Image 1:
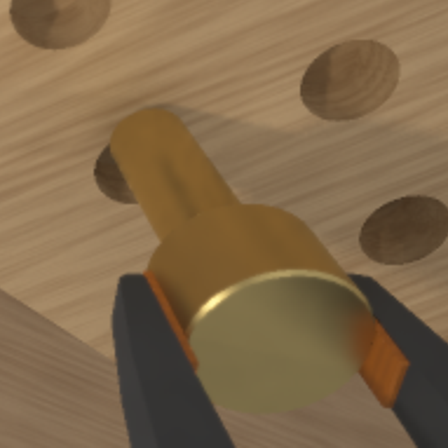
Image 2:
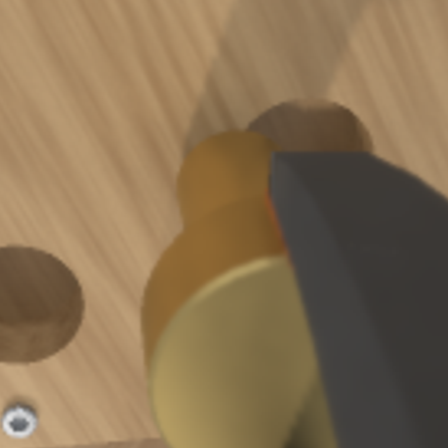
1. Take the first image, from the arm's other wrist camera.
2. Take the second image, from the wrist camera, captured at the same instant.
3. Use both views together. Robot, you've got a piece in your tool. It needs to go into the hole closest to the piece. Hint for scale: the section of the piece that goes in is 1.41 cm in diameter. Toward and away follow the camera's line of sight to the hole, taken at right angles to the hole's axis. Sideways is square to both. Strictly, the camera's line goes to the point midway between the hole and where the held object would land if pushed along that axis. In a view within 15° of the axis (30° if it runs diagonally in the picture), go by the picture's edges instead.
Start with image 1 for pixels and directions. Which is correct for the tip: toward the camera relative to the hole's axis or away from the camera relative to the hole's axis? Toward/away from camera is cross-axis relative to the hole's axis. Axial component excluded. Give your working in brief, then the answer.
Image 1: tip at [145, 136], hole at [141, 167]
Image 2: tip at [233, 180], hole at [301, 167]
Let g be the gap along the axis, d the offset away from image 1's camera, and s the offset to the right in image 1
s ≈ 3.7 mm
In image 1 it looks -4.4 mm out along the axis: 0.71 g + 0.7 d - 0.01 s = -4.4
In image 2 it looks -8.0 mm across the axis (right is positive): 1.0 d - 0.06 s = -8.0
Solving: g = 1.5 mm, d = -7.8 mm
So: Toward

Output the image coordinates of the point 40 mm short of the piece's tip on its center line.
[261, 319]

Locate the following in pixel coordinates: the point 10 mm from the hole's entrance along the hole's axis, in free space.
[163, 206]

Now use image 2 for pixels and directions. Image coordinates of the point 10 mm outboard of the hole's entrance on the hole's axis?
[318, 202]

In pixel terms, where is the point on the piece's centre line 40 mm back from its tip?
[286, 359]

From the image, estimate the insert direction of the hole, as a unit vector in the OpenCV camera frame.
[0.00, -0.49, 0.87]

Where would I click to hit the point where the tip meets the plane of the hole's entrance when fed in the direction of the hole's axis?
[231, 175]

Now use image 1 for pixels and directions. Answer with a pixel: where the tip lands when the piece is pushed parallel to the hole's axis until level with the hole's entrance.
[142, 131]
